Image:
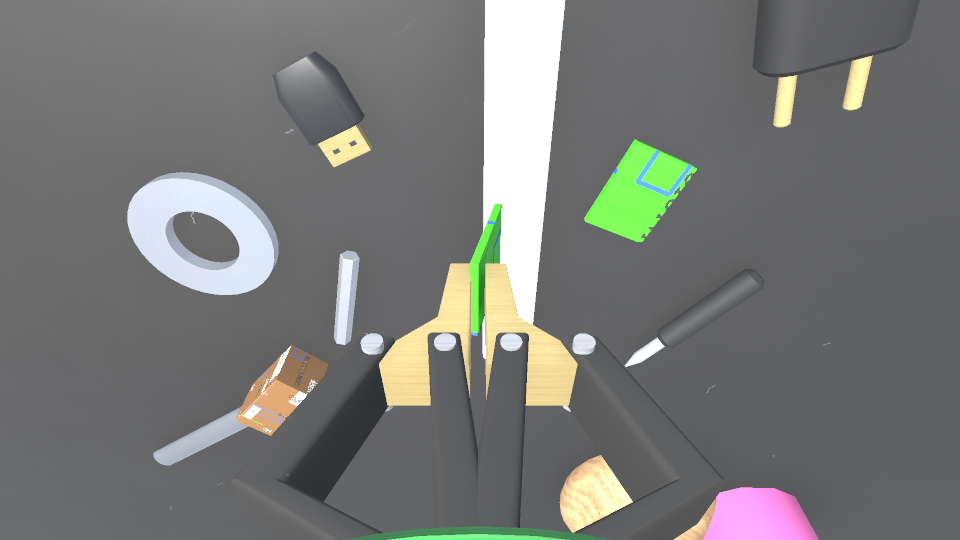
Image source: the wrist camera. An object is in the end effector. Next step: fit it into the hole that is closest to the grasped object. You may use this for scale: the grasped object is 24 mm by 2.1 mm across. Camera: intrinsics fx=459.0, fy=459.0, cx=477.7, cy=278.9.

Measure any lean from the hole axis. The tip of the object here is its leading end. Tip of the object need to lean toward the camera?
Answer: Yes
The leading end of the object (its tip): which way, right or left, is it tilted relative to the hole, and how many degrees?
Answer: Right, 13°
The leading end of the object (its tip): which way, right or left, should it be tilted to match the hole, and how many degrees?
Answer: Left, 13°
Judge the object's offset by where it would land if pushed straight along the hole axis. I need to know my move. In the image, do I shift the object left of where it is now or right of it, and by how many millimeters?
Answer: Right of it, 2.5 mm
